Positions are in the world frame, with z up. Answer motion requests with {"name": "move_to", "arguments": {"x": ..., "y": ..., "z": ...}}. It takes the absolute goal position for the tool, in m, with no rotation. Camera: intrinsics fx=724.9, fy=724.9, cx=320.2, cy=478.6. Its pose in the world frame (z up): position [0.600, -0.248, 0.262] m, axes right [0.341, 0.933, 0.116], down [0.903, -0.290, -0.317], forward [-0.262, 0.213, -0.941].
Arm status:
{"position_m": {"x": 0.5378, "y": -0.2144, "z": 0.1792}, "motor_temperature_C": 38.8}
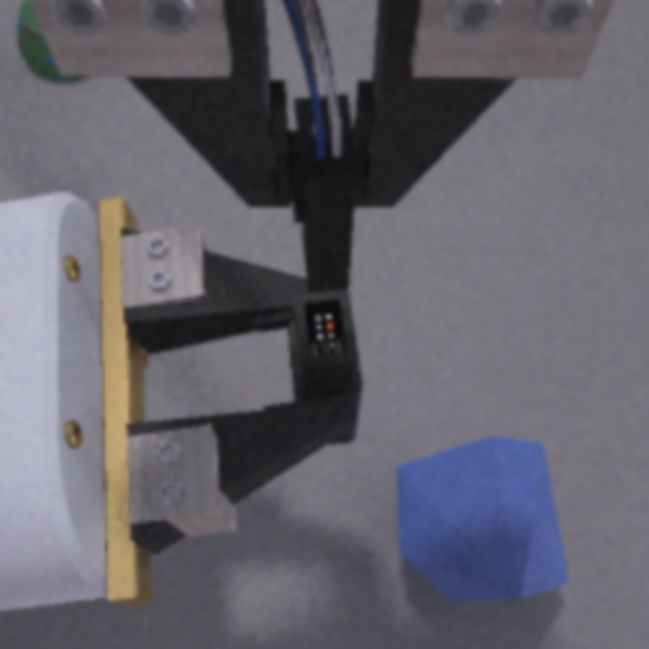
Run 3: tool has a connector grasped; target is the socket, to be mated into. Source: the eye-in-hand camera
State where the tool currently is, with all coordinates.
{"x": 0.5378, "y": -0.2144, "z": 0.1792}

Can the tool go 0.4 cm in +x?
{"name": "move_to", "arguments": {"x": 0.5418, "y": -0.2144, "z": 0.1792}}

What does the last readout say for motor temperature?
38.8 C

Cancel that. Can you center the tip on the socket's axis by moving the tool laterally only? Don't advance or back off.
{"name": "move_to", "arguments": {"x": 0.5379, "y": -0.2142, "z": 0.1792}}
